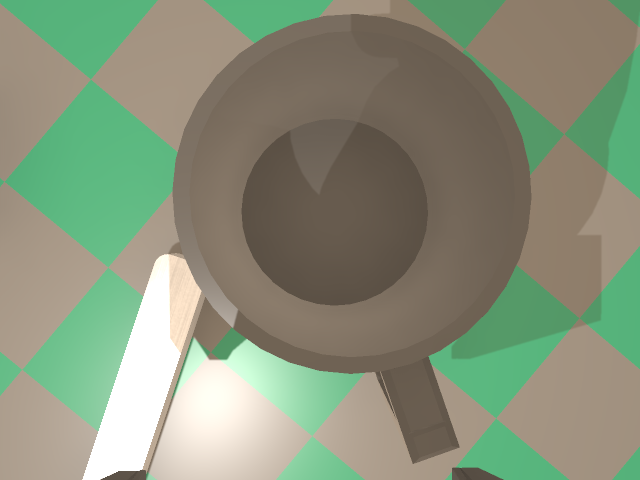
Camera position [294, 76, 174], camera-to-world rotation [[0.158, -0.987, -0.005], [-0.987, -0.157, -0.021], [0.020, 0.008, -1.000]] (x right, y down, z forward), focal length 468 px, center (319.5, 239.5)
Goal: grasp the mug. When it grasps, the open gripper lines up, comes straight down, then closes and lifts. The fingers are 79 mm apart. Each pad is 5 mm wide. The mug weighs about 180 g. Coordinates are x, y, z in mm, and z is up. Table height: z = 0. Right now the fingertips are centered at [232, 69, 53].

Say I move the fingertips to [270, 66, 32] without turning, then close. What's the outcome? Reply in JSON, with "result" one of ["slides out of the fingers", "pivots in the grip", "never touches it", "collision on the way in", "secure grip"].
{"result": "secure grip"}

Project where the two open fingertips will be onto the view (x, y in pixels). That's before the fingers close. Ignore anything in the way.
[198, 322] and [459, 321]

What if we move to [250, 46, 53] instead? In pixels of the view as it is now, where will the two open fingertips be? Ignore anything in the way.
[244, 424] and [547, 422]

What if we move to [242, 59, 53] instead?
[190, 445] and [494, 443]

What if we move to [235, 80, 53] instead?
[106, 460] and [412, 457]

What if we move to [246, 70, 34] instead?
[172, 398] and [436, 397]

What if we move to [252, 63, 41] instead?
[192, 391] and [470, 389]

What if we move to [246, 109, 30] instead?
[48, 376] and [307, 375]
